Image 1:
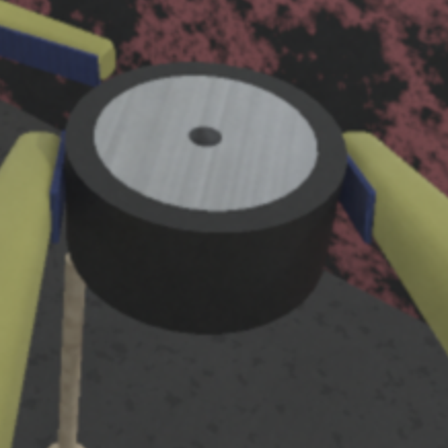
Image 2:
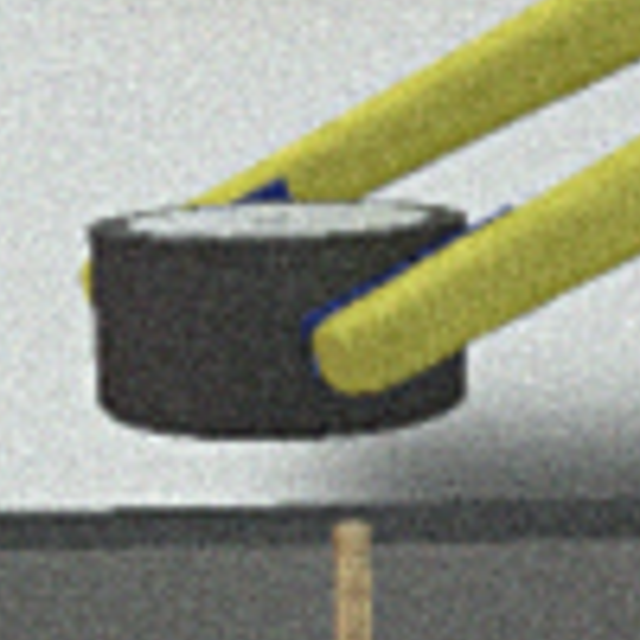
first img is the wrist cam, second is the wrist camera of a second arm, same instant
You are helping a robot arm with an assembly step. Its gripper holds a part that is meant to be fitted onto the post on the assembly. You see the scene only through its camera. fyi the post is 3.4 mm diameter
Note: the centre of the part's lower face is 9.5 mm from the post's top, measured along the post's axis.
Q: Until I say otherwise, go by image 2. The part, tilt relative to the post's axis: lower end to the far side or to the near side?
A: far side
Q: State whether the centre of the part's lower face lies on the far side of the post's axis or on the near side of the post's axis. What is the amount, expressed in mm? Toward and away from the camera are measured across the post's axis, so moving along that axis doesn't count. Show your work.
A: Image 2: lower end at (281, 401), post at (351, 525)
Image 1: lower end at (195, 238), post at (76, 257)
Let g be the gap along the axis, d the offset away from image 2's camera, and s the offset to the right in image 2
s ≈ -6.6 mm
In image 2 it looks 13.3 mm out along the axis: 0.97 g + 0.24 d + 0.01 s = 13.3
In image 1 it looks 17.9 mm across the axis (right is positive): 0.82 d - 0.57 s = 17.9
Solving: g = 9.5 mm, d = 17.2 mm
Answer: 17.2 mm to the far side
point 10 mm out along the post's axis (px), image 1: (78, 211)
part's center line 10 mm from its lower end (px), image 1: (200, 187)
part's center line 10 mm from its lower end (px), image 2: (278, 308)
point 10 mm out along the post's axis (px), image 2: (348, 424)
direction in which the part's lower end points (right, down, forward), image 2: [0.04, 0.97, 0.24]
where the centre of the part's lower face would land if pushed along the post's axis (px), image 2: (284, 489)
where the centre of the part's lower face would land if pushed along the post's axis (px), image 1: (188, 281)
